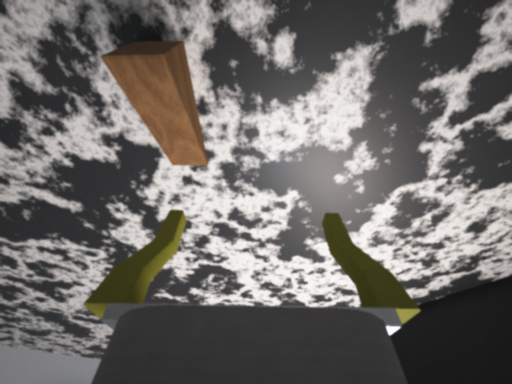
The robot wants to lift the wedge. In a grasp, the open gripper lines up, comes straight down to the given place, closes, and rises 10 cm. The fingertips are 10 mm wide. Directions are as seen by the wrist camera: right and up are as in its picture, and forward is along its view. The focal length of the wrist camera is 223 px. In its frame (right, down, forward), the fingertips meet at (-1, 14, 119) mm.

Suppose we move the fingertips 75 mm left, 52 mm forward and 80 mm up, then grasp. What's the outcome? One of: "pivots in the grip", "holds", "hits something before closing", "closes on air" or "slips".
holds
